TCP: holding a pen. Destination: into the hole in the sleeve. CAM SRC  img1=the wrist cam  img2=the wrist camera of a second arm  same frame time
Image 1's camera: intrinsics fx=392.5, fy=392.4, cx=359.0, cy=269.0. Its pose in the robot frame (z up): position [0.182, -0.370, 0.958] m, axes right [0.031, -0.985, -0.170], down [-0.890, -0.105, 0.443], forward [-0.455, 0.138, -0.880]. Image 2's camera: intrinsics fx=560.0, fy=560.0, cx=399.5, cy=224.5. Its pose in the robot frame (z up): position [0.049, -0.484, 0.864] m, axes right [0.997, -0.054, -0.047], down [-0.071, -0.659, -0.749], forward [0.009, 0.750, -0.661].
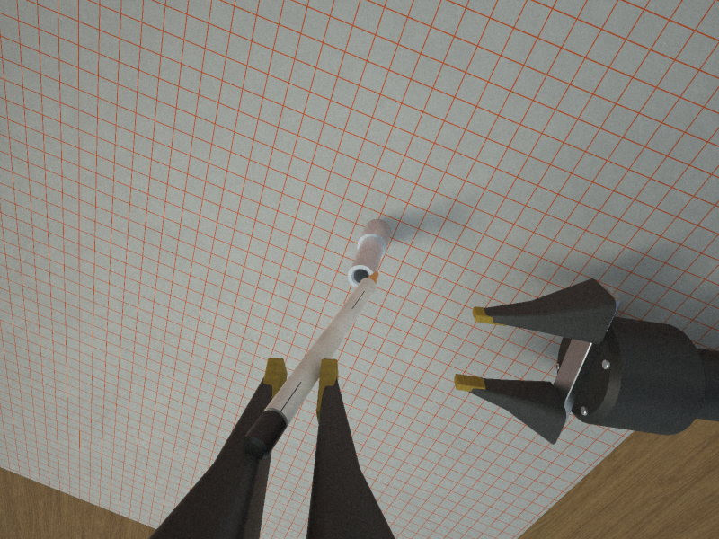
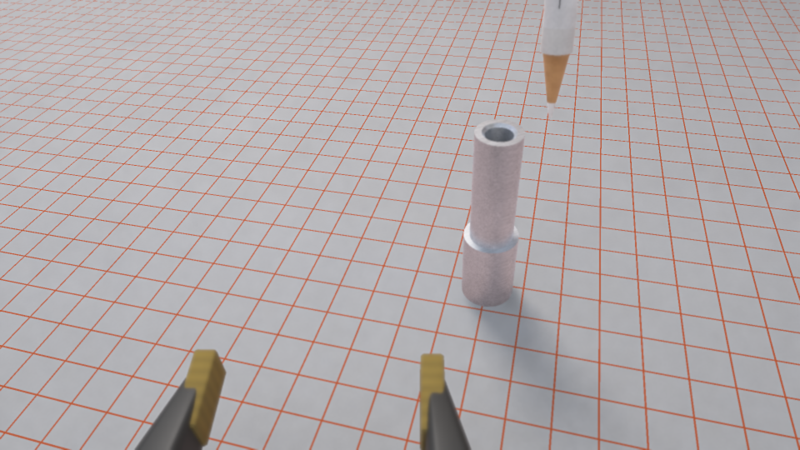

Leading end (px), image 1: [379, 269]
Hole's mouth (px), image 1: [361, 277]
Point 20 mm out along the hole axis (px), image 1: [354, 295]
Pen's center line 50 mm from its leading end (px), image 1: [342, 322]
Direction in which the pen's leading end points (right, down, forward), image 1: [0.33, -0.41, 0.85]
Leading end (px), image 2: [550, 117]
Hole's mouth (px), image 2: [499, 132]
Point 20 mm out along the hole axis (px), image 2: [504, 69]
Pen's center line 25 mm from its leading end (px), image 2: [559, 21]
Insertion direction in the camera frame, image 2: [0.05, 0.75, 0.66]
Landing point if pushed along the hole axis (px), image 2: [545, 149]
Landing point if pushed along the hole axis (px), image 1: [381, 261]
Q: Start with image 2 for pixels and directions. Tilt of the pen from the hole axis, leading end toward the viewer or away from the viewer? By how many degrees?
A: Toward, 9.3°
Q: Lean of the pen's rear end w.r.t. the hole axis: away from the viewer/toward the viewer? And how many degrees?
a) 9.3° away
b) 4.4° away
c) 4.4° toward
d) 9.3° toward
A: a
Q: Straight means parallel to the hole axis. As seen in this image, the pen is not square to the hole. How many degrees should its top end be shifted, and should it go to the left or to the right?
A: 2.3 degrees, to the right
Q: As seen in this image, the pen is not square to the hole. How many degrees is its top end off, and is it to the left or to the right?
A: 2.3 degrees, to the left
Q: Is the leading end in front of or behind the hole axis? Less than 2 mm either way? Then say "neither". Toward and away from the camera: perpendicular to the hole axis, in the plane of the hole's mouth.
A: In front
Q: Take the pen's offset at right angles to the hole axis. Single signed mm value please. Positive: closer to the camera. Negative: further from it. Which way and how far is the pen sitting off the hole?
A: 7.3
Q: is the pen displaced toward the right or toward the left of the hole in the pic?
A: toward the right
